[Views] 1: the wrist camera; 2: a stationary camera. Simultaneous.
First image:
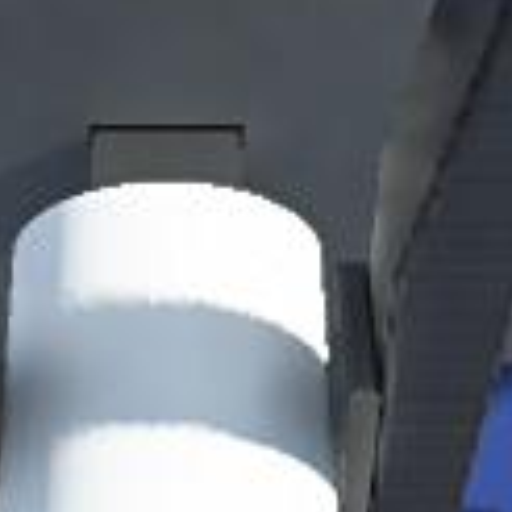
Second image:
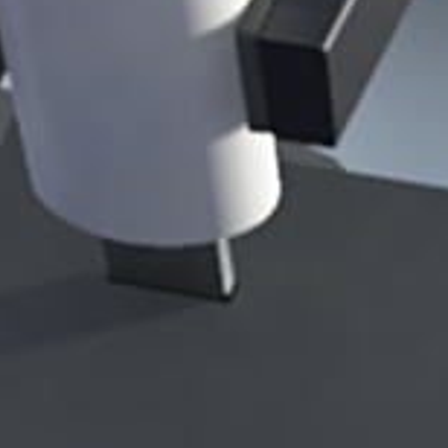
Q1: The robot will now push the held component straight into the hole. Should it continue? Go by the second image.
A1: Yes. It's lined up and straight, so guide it straight in.
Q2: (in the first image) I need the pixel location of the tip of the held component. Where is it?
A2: [166, 139]
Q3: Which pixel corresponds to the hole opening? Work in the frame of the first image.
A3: [166, 137]
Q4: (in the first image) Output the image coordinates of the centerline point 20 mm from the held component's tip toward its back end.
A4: [166, 297]
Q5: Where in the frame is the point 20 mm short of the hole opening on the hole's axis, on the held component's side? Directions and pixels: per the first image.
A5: [166, 296]
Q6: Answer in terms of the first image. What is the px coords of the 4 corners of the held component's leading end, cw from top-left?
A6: [96, 130], [235, 130], [235, 147], [97, 147]
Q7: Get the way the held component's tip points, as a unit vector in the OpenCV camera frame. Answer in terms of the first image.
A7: [0.00, -0.75, 0.66]
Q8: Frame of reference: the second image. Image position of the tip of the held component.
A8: [171, 281]
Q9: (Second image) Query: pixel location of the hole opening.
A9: [171, 282]
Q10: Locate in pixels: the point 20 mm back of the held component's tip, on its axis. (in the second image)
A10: [147, 148]
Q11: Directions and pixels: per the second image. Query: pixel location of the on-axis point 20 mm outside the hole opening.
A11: [147, 149]
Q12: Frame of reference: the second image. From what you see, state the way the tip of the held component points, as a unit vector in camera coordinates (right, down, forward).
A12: [0.19, 0.58, 0.79]
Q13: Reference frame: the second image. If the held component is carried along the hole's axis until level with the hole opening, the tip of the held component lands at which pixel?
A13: [171, 282]
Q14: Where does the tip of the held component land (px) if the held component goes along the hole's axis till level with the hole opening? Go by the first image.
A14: [166, 137]
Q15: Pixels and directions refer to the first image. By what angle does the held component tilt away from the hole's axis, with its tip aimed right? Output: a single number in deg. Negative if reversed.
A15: 0.0
